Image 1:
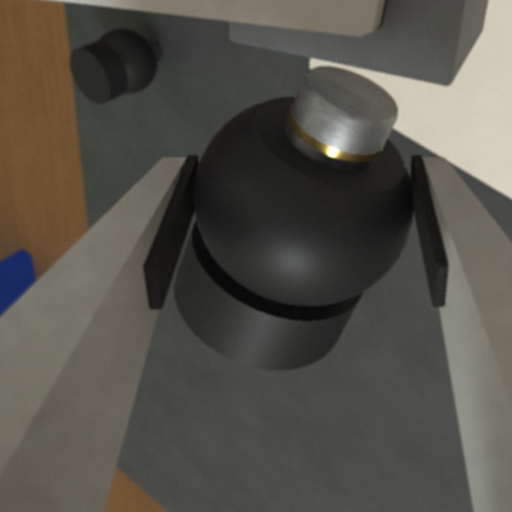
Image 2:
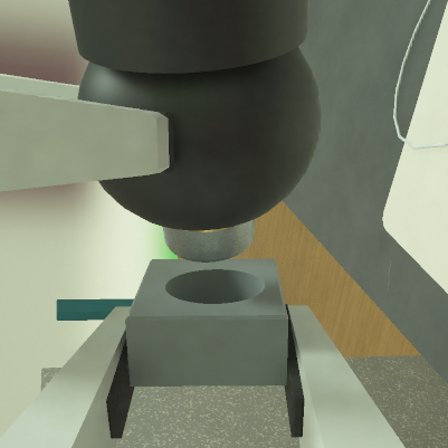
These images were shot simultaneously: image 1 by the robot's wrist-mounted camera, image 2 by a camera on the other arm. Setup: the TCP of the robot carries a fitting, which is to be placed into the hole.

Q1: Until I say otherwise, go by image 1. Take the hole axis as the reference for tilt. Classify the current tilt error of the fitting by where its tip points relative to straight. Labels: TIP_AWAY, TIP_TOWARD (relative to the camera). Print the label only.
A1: TIP_TOWARD
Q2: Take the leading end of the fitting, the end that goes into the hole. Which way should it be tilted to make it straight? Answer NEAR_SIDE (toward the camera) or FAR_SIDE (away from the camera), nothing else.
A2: FAR_SIDE
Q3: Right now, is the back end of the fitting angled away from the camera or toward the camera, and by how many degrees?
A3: Away from the camera, 2.3 degrees
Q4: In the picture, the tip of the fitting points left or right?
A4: right
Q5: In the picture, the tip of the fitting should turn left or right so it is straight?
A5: left
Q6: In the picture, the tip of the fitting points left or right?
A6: right
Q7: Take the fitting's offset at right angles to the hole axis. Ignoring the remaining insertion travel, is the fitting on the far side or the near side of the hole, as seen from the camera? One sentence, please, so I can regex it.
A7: It is on the near side.
